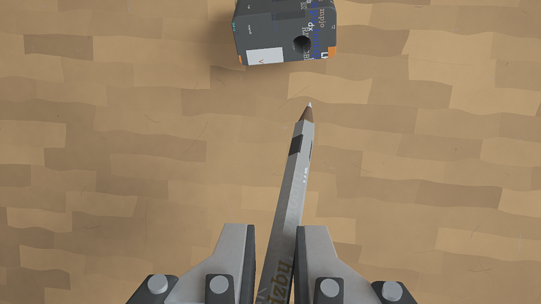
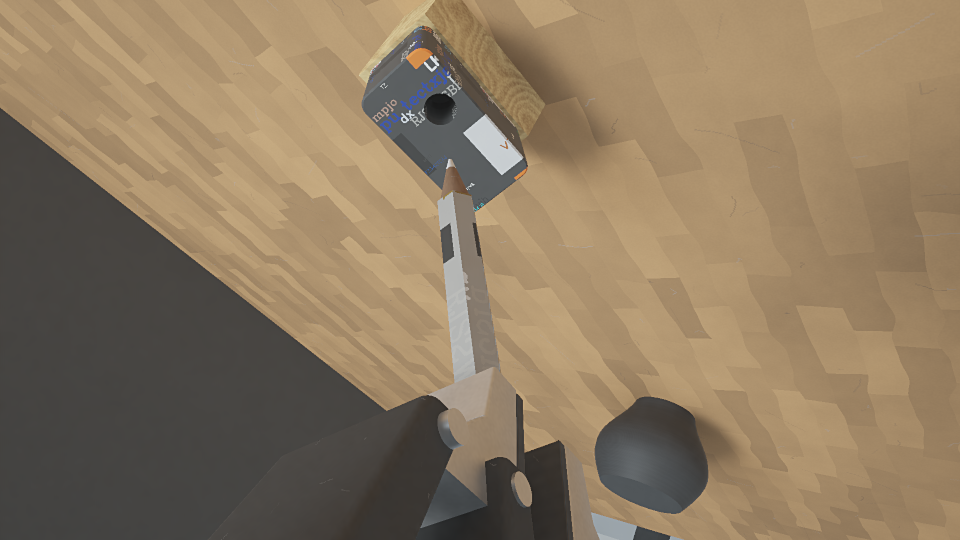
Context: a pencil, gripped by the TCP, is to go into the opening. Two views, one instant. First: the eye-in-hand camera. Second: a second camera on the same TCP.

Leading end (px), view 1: (309, 103)
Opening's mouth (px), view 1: (301, 44)
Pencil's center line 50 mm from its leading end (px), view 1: (296, 171)
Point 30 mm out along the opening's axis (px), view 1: (303, 70)
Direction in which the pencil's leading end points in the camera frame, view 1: [0.18, -0.65, 0.74]
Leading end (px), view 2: (450, 160)
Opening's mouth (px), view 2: (440, 109)
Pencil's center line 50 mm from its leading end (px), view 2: (466, 286)
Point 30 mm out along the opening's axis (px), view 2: (440, 142)
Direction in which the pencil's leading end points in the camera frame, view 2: [-0.11, -0.68, 0.72]
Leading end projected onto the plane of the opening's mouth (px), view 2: (447, 96)
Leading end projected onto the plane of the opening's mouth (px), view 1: (305, 51)

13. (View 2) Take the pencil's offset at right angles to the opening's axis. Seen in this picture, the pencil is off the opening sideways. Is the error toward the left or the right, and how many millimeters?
Toward the right, 3 mm

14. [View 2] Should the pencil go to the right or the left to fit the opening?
It should go to the left.

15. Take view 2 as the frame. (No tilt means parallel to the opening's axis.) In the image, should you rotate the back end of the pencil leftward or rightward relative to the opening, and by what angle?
Leftward, 3°

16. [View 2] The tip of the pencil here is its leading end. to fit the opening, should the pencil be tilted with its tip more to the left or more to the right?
right

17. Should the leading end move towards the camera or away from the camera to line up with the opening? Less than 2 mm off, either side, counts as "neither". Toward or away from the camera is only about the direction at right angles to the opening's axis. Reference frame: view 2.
Away

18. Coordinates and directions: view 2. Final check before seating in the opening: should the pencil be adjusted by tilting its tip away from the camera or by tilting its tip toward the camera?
It should be adjusted by tilting its tip 9° away from the camera.

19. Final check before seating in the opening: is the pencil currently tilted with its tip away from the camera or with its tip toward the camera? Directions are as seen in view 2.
It is tilted with its tip 9° toward the camera.

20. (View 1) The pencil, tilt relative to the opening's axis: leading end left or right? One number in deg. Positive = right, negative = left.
9
